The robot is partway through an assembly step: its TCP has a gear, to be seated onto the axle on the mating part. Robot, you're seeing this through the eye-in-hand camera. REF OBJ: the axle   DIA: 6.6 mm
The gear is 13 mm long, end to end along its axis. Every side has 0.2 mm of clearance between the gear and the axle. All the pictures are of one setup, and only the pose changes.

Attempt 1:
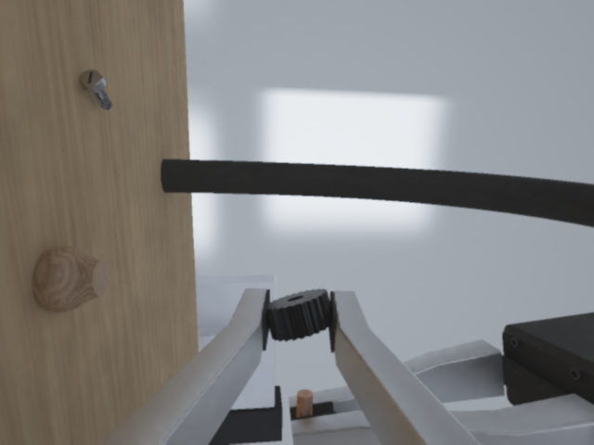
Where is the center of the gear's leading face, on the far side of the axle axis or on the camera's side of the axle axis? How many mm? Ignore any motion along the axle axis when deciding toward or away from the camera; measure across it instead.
Far side, 0.7 mm
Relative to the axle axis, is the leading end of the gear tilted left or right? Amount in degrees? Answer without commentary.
Right, 16°
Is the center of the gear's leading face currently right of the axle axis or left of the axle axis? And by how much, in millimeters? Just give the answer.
Left, 1.4 mm

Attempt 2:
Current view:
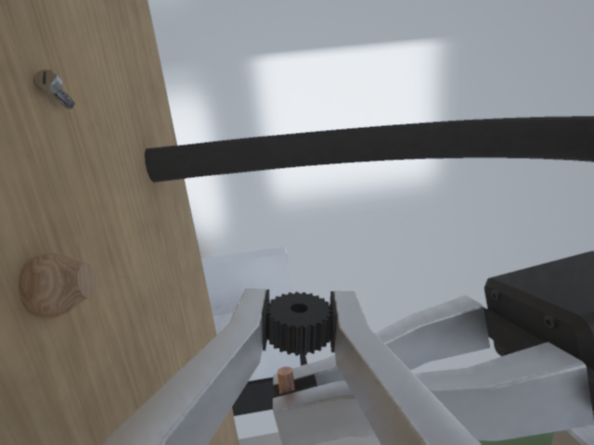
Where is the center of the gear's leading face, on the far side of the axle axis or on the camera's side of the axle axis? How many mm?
Far side, 0.5 mm
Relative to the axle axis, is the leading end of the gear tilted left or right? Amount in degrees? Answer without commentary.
Left, 6°
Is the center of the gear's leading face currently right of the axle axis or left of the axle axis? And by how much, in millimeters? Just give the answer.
Right, 7.3 mm

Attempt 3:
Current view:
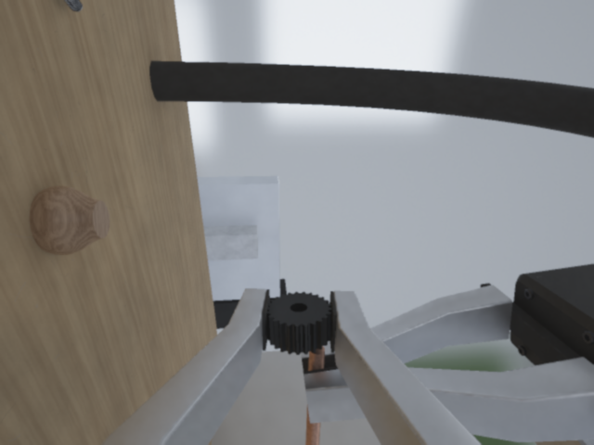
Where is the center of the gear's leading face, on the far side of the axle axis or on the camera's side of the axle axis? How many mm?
Far side, 0.1 mm
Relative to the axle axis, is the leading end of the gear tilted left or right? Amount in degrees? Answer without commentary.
Right, 3°
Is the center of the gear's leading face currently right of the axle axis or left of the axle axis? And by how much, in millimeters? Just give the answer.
Left, 7.6 mm

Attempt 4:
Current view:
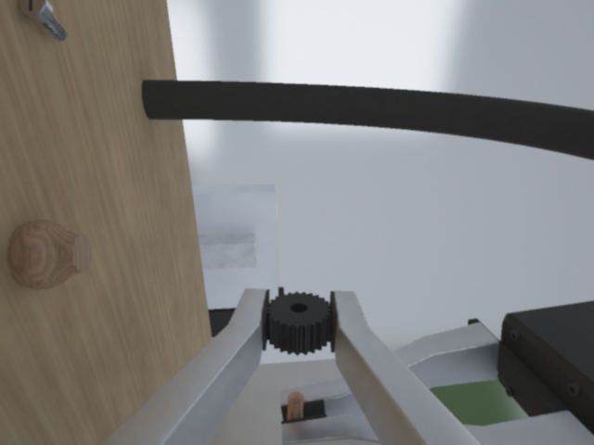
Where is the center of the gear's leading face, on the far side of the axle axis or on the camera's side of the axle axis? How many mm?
Far side, 10.5 mm
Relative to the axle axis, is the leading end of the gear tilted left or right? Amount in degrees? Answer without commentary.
Right, 1°
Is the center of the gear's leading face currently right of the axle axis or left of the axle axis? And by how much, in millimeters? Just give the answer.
Right, 0.6 mm

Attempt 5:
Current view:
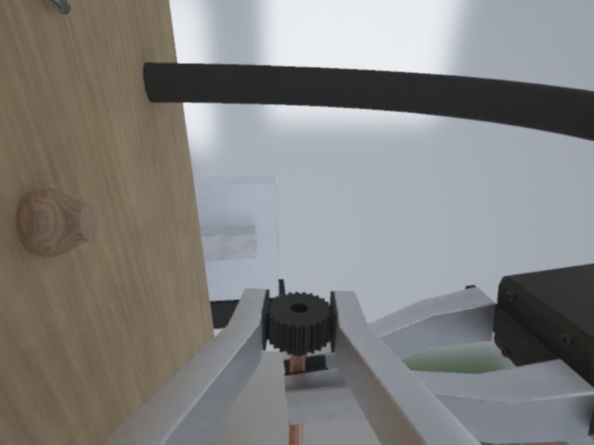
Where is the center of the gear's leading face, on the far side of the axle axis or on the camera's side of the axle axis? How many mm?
0.0 mm
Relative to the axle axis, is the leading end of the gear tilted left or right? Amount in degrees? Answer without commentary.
0°
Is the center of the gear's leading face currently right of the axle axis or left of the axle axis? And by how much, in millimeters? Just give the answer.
0.0 mm

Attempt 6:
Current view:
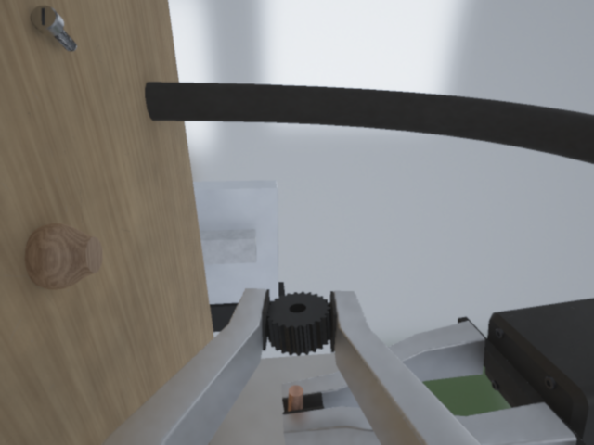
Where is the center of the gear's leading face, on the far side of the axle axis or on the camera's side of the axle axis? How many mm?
Camera's side, 0.1 mm
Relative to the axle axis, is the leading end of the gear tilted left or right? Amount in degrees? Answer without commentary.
Right, 6°
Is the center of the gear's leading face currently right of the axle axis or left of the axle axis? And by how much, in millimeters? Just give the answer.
Right, 1.2 mm

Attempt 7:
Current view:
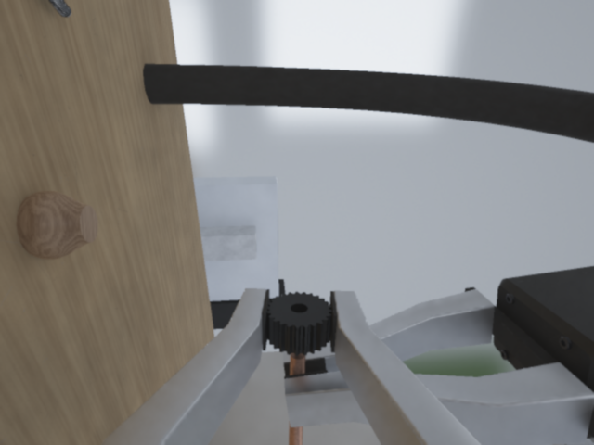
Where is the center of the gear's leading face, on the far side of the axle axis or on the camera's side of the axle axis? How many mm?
0.0 mm
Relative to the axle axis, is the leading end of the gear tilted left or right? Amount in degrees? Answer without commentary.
0°
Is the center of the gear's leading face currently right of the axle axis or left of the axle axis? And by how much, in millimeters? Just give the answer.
0.0 mm

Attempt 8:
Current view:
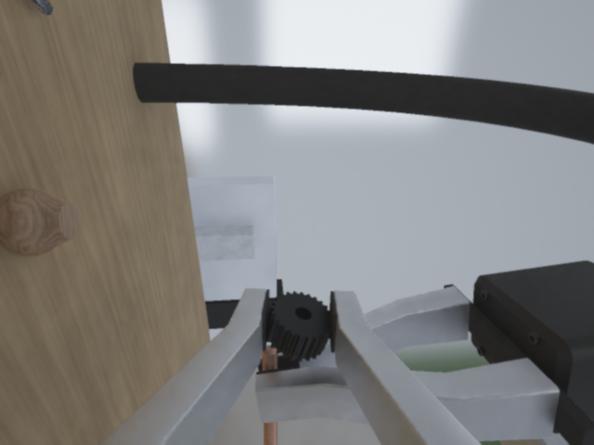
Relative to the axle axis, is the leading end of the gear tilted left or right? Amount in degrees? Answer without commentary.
Left, 14°
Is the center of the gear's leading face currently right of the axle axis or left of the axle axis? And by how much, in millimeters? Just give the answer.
Right, 10.5 mm
